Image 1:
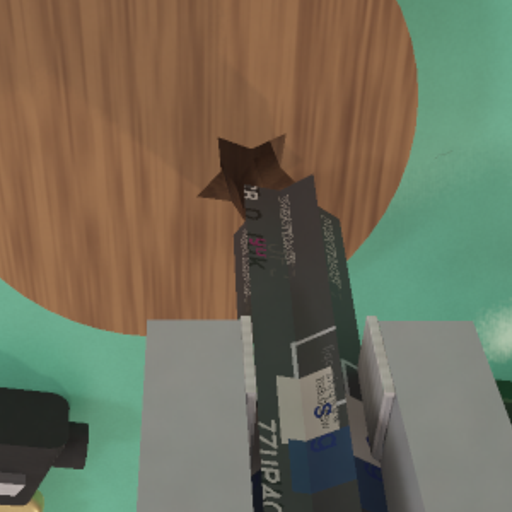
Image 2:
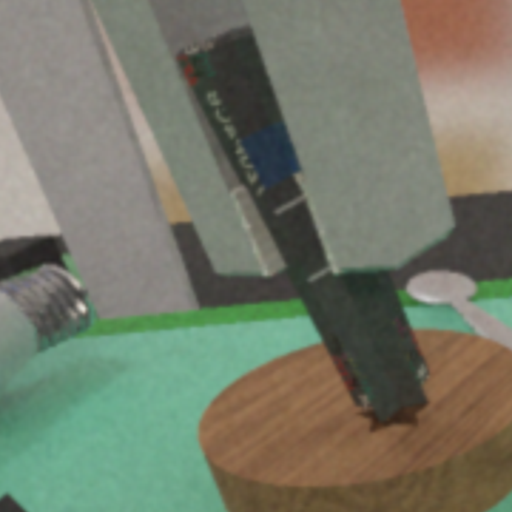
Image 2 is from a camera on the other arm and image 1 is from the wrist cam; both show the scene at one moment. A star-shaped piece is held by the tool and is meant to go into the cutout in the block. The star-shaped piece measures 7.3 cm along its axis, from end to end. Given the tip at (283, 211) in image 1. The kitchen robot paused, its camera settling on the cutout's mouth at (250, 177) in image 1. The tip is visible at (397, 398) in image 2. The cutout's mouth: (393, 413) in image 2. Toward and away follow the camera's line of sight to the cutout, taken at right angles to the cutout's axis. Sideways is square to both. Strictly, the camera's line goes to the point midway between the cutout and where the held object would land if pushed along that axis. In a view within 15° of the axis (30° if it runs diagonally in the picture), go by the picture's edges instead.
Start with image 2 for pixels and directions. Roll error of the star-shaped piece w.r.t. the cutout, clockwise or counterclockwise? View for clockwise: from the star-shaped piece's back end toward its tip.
Counterclockwise
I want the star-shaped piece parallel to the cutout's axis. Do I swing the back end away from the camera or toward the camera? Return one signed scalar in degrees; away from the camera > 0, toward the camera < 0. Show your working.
If it were straight, the star-shaped piece would be seen about 64° from end-on
It's seen about 60° from end-on
Its back end leans 64 - 60 = 4° toward the camera, so its tip points away from the camera
So: 4
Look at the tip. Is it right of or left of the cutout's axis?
Right
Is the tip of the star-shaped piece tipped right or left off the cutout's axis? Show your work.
Tip at (397, 398)
50 mm back along its center line: (295, 177)
If it were straight, that would be at (350, 159)
The difference has a component of 56.8 px left
At about 5.56 px/mm, that's 56.8 / 5.56 = 10.2 mm
Its back end leans asin(10.2 / 50) = 12° that way, so its tip points right
So: Right
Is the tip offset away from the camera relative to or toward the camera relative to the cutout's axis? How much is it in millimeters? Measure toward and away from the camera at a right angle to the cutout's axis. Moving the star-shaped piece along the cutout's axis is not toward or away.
Toward, 5.8 mm
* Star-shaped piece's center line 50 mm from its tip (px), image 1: (308, 452)
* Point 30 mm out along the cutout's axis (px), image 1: (281, 270)
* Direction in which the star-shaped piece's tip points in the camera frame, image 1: [0.02, -0.76, 0.65]
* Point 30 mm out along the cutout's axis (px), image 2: (368, 291)
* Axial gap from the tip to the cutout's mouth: 6.6 mm
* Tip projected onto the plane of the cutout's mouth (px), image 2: (402, 423)
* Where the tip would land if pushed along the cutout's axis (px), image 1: (276, 193)
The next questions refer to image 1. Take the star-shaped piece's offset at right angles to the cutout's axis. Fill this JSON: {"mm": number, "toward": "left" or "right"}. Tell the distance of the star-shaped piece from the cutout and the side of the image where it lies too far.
{"mm": 3.5, "toward": "right"}
